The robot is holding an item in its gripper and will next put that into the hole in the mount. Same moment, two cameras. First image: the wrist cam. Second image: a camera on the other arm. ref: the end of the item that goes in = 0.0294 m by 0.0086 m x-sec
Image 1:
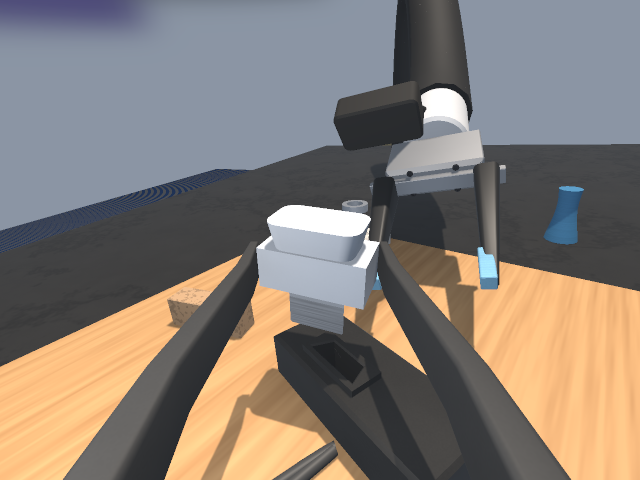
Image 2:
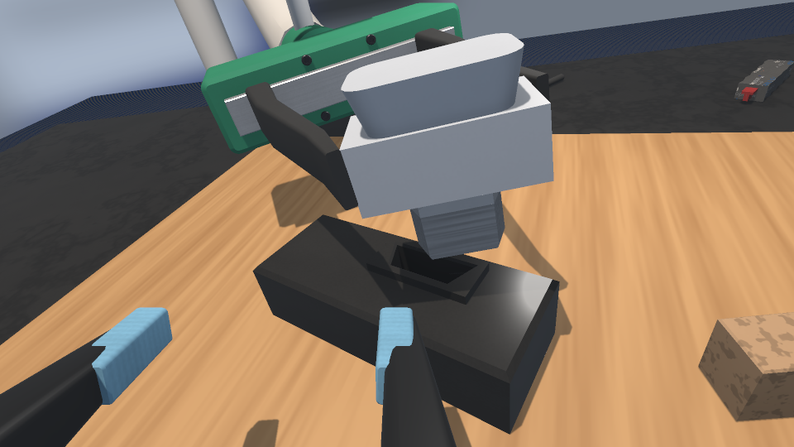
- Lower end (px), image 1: (319, 323)
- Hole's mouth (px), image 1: (339, 357)
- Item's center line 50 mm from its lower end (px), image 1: (318, 238)
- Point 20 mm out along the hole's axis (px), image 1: (337, 325)
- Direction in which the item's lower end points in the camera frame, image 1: [0.00, 0.90, 0.44]
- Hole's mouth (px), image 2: (425, 262)
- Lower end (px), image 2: (463, 246)
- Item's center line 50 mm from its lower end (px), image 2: (435, 99)
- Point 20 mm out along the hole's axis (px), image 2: (418, 218)
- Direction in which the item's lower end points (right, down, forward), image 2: [0.23, 0.82, 0.53]
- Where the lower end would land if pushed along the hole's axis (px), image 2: (465, 274)
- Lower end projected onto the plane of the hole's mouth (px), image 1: (320, 341)

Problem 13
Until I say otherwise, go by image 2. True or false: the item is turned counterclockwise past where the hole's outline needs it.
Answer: True

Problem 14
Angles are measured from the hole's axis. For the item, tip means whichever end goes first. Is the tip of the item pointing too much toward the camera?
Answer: Yes

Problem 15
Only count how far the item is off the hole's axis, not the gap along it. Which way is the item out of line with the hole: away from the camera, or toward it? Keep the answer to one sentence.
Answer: It is out of line toward the camera.

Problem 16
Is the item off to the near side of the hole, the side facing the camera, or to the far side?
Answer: near

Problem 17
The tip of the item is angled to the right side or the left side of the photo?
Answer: It is angled to the right side.

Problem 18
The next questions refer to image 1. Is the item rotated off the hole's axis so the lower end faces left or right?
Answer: Left

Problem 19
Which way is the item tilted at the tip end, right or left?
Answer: Left
